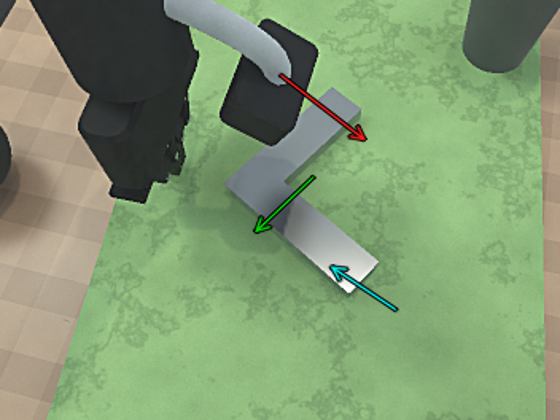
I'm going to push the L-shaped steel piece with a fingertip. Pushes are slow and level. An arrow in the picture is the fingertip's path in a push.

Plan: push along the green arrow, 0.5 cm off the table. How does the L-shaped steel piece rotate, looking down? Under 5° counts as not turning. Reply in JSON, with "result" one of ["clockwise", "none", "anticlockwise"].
{"result": "none"}
